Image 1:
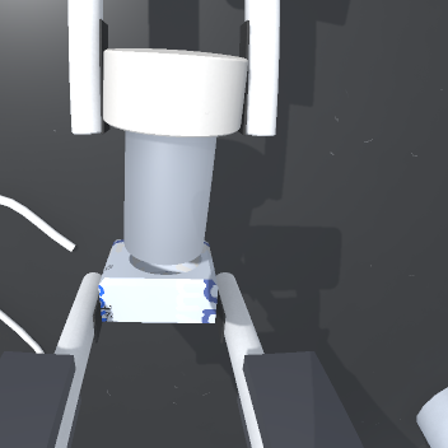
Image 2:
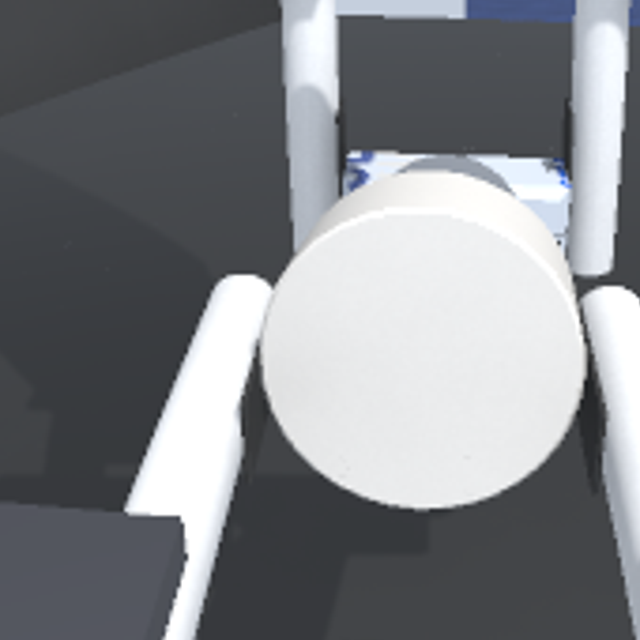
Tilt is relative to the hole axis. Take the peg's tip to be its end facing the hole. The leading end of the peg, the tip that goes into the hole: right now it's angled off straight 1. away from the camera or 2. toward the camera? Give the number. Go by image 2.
1

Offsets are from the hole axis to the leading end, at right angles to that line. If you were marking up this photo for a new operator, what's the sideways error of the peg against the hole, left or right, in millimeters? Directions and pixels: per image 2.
Right, 0.8 mm

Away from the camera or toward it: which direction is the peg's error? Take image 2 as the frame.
Toward the camera.

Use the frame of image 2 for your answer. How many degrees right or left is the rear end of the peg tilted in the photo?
3° left.

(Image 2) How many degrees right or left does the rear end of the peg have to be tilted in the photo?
3° right.

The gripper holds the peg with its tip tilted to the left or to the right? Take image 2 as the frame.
The tip is tilted to the right.
